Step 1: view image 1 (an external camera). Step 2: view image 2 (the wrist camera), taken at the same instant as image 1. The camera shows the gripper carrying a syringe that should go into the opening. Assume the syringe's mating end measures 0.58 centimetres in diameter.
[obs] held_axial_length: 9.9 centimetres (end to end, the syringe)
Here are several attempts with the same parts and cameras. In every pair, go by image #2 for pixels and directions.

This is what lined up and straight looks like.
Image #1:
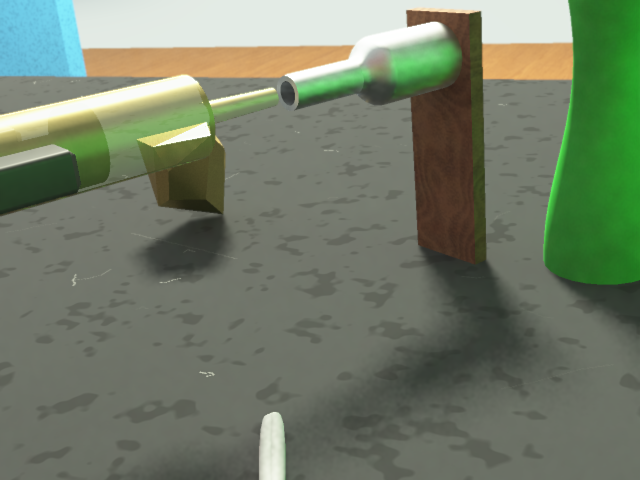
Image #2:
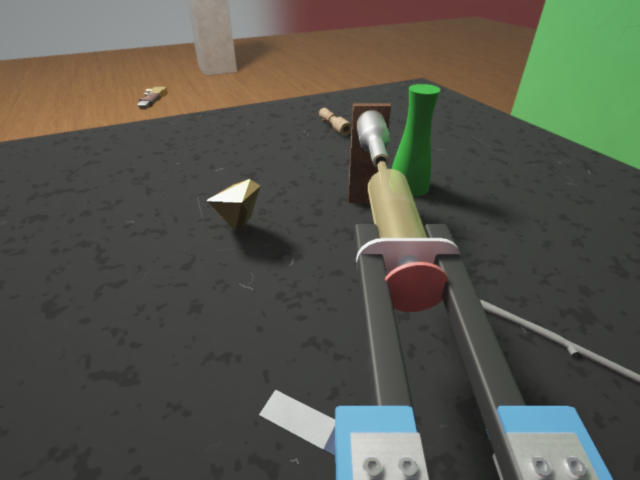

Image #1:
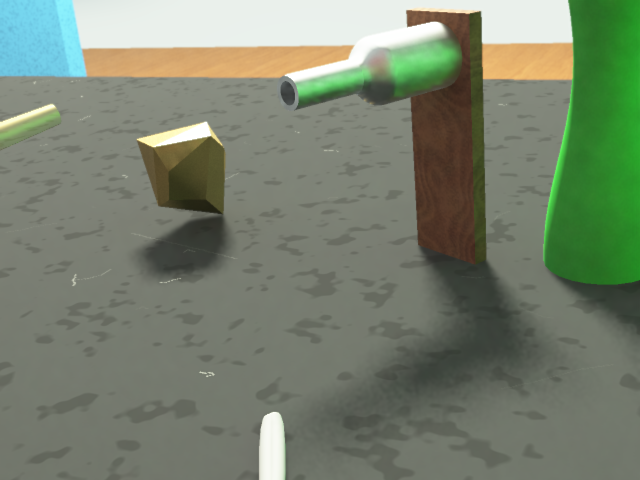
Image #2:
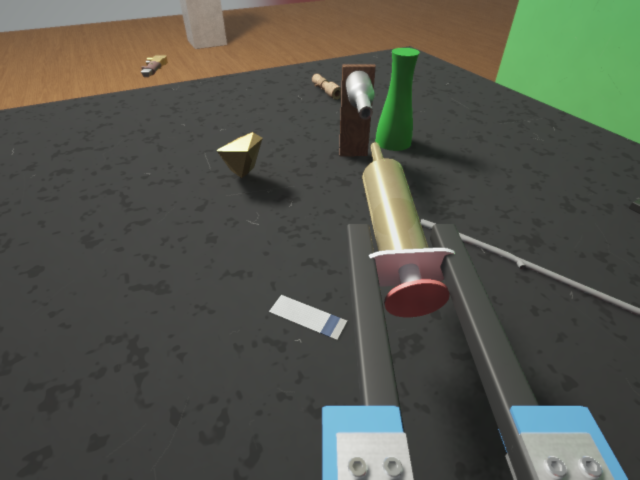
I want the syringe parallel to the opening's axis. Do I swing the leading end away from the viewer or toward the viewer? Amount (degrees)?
8° away
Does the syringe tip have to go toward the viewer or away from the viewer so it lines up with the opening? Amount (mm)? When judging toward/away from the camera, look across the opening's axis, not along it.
8.1 mm away
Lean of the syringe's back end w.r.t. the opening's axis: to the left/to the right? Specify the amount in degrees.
0°

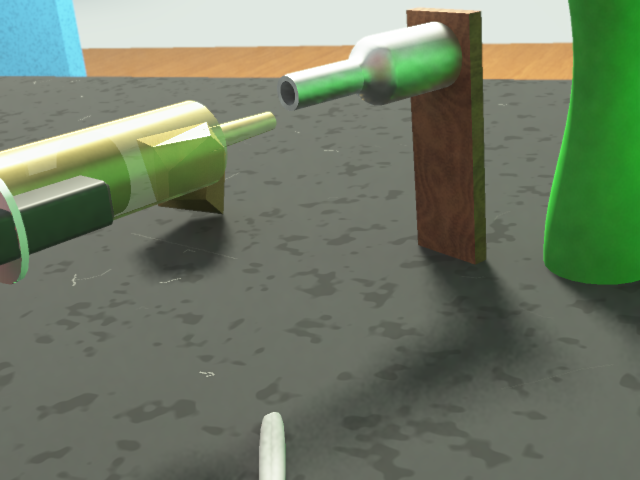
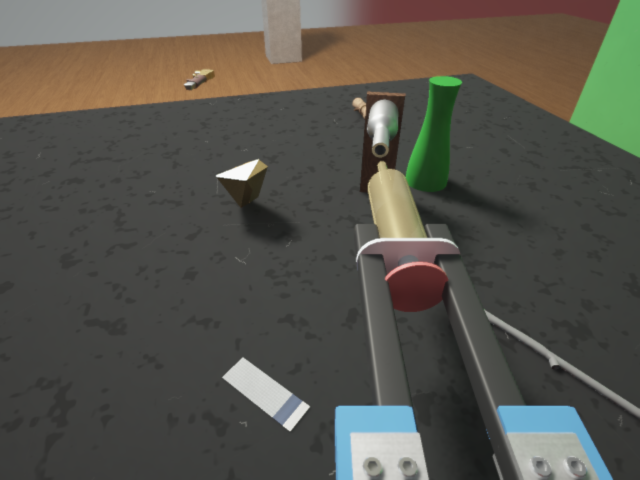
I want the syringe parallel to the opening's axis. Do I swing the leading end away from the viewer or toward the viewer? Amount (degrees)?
1° toward
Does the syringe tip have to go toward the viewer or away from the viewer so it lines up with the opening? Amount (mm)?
5.4 mm toward
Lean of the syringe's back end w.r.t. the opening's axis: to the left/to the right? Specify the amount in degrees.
10° right
